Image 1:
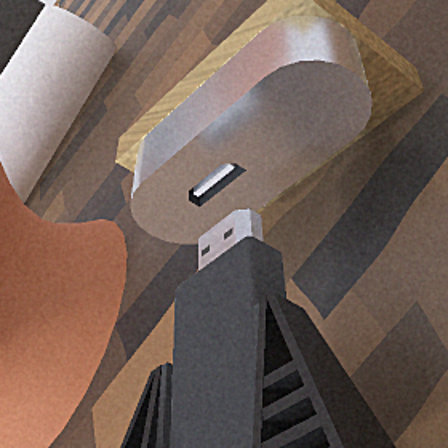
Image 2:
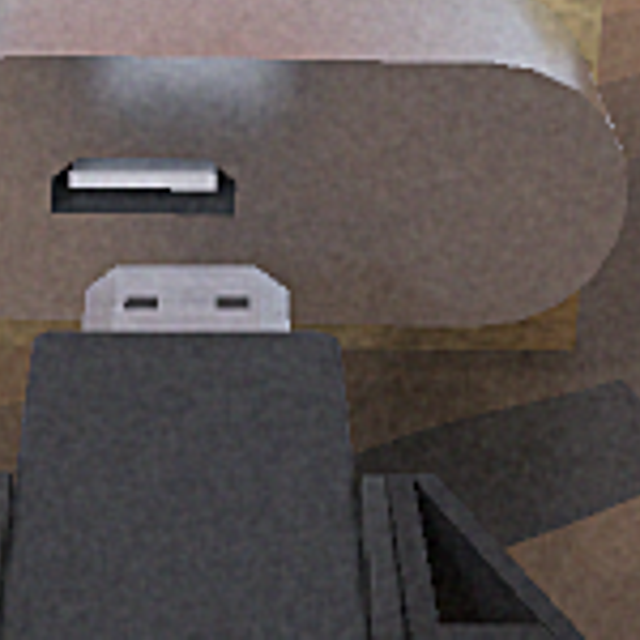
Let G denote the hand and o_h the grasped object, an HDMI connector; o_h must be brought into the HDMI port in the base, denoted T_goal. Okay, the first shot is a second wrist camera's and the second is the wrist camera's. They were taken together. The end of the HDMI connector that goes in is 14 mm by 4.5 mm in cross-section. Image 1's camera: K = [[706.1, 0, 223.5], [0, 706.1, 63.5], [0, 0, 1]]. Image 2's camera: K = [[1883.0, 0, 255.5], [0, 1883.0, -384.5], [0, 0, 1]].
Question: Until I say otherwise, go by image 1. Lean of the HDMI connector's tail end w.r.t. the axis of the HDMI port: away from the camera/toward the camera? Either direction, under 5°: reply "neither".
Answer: neither

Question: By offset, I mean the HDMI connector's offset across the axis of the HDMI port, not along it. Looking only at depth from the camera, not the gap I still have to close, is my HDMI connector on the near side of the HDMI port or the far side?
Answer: It's on the near side.

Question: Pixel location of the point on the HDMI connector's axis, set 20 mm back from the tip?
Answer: [229, 327]

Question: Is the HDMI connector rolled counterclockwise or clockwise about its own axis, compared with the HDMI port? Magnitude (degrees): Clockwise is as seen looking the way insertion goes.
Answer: 0°

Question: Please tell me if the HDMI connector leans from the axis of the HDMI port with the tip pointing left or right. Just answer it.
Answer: Left

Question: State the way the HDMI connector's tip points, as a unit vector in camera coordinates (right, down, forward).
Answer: [-0.03, -0.61, 0.79]

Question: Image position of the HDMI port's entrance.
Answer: [213, 183]

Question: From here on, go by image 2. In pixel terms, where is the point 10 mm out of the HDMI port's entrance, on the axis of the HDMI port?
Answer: [137, 261]

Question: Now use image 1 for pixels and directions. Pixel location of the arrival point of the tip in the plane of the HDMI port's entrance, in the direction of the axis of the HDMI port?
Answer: [225, 174]

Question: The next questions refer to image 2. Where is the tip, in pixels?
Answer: [186, 292]

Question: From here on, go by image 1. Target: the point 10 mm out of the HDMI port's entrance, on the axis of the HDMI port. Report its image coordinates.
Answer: [213, 222]

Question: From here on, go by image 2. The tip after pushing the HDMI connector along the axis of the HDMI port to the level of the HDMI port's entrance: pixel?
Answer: [189, 186]

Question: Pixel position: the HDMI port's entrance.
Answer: [143, 186]

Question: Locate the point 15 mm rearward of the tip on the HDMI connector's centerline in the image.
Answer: [185, 442]

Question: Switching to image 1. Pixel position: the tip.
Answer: [225, 228]
